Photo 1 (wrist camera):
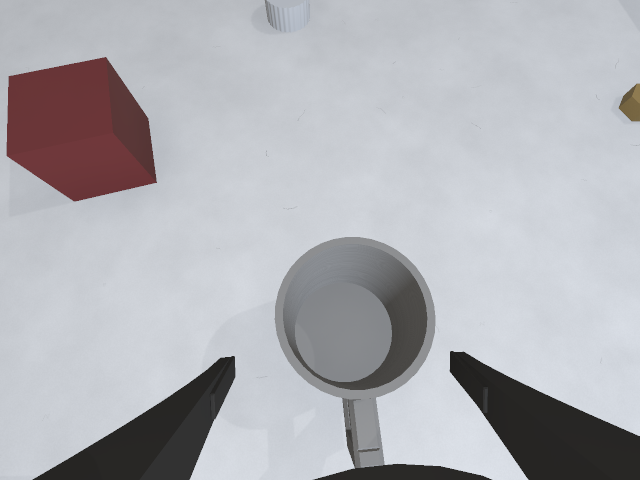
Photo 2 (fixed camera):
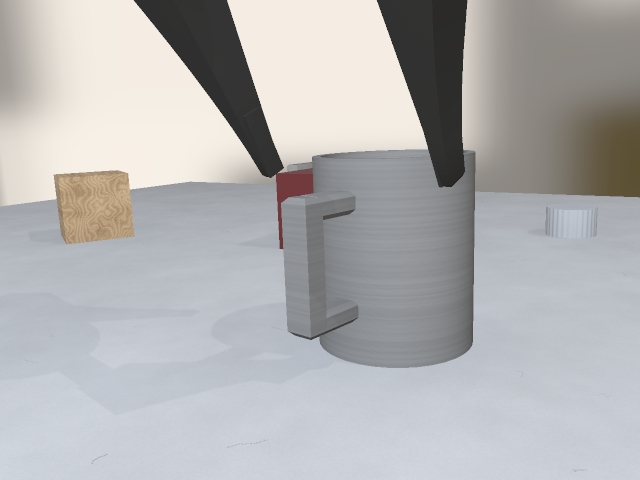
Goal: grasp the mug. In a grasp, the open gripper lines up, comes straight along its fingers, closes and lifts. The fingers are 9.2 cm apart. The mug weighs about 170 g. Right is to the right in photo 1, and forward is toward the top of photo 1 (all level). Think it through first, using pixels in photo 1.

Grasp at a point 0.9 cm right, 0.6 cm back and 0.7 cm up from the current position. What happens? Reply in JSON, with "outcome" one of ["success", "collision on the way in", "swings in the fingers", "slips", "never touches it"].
Open fingertips: [253, 382] and [480, 376]
Their height above the table: 8.1 cm
Way in: clear.
The fingers overlap it by 0.3 cm from their tips.
They meet a corner or a slope.
That's too steep for friction to hold.
Answer: {"outcome": "slips"}
